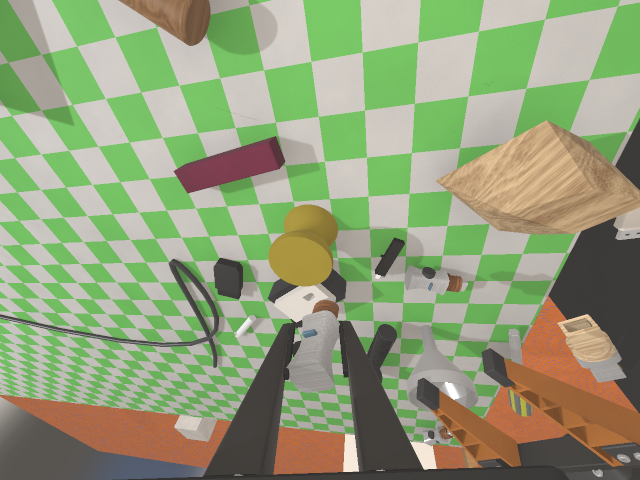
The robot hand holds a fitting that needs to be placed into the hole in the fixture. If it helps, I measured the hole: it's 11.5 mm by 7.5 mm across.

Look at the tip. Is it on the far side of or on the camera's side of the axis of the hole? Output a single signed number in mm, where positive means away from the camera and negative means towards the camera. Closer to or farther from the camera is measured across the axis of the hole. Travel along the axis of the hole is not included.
-59.1

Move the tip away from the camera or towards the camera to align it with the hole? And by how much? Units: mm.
Away, 59.1 mm

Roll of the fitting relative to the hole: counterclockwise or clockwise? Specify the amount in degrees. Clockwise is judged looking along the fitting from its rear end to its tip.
Unclear from this view: somewhere between 21° clockwise and 6° counterclockwise. A closer look or another angle would help.

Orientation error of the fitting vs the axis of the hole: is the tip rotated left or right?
Right

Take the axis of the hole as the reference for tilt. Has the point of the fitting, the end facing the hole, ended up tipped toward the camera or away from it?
Away from it

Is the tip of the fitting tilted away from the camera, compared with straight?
Yes

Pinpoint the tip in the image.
(327, 302)

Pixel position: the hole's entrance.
(309, 297)

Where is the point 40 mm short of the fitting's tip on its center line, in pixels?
(313, 361)

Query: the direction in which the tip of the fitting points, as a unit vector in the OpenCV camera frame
[0.19, -0.46, 0.87]

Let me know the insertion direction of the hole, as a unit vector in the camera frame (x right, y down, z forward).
[0.14, -0.58, 0.80]

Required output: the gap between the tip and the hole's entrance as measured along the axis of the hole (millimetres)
51.5 mm

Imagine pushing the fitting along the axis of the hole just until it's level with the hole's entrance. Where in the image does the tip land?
(335, 249)

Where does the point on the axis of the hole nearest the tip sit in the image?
(297, 351)
